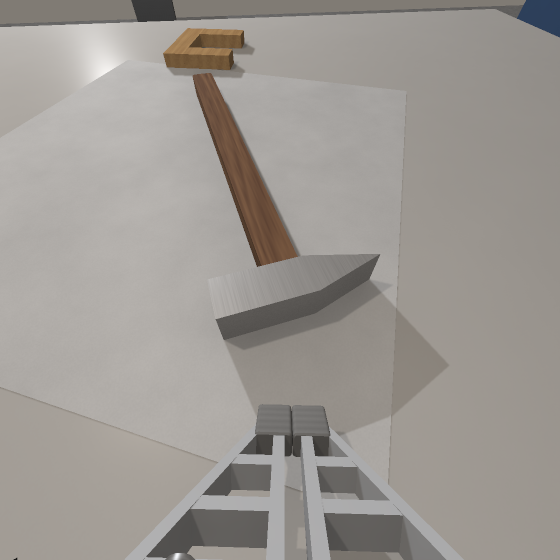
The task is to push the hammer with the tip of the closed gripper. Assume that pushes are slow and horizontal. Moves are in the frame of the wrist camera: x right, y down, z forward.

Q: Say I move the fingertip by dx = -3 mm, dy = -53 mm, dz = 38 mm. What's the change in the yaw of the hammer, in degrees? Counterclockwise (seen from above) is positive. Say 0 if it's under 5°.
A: 0

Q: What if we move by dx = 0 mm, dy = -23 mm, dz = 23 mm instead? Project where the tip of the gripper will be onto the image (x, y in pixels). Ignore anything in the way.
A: (289, 335)
